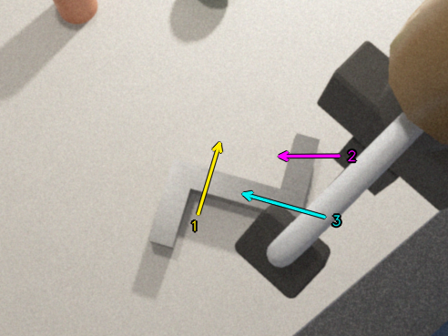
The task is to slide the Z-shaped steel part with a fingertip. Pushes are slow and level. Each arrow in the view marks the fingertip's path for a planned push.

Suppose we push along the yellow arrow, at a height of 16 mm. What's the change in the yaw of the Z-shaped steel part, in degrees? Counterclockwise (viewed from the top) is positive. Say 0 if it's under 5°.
-38
